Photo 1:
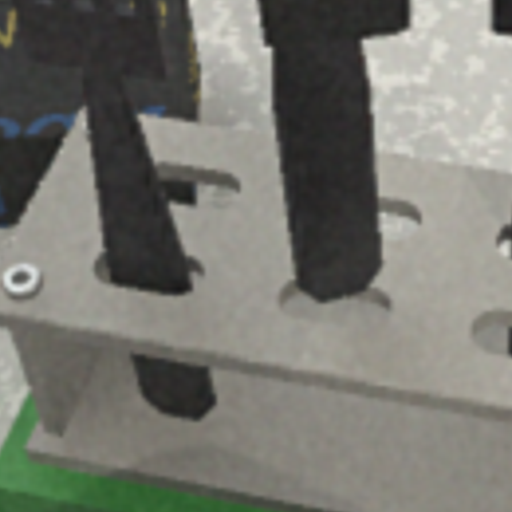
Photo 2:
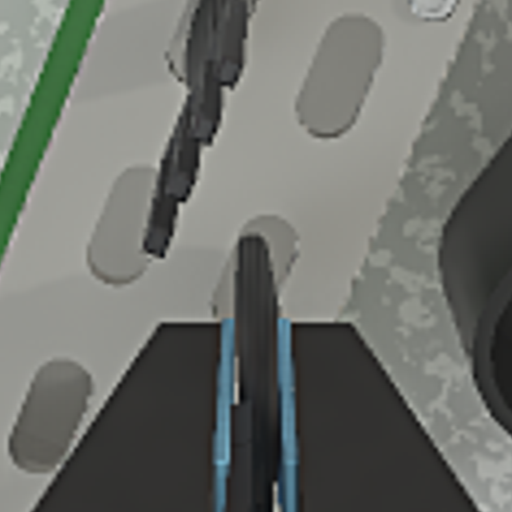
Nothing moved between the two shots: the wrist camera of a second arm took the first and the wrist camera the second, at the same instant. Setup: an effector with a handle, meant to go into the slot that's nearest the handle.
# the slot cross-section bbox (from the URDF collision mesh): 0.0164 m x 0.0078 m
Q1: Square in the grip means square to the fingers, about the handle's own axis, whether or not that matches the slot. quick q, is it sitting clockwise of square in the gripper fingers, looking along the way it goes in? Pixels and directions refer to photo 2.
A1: no
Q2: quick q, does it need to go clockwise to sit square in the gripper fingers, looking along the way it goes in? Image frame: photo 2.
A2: yes
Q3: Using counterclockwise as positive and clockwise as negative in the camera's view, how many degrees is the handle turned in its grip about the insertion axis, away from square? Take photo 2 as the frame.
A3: +10.4°
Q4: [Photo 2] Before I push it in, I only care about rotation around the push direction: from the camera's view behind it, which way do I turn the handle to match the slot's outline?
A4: Clockwise
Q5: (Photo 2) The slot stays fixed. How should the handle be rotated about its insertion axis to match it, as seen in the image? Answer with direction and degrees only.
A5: clockwise 32.8 degrees
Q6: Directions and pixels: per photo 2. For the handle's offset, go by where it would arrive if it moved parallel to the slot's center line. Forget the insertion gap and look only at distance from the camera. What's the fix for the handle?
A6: Move it away from the camera.
